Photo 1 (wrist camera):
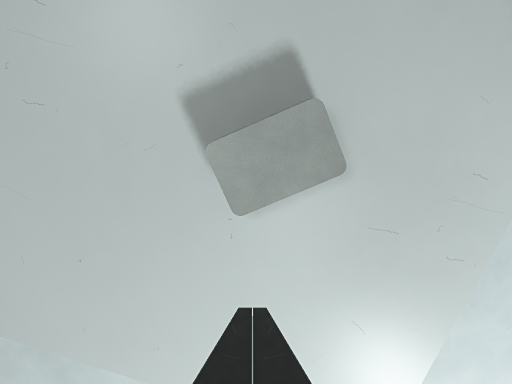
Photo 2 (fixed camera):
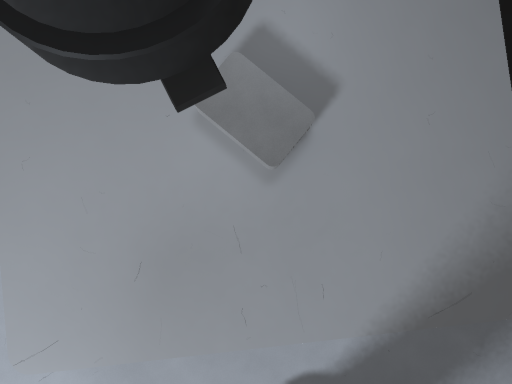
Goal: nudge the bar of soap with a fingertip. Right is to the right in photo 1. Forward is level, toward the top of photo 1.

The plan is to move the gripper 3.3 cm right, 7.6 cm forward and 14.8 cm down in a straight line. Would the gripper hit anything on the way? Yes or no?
Yes
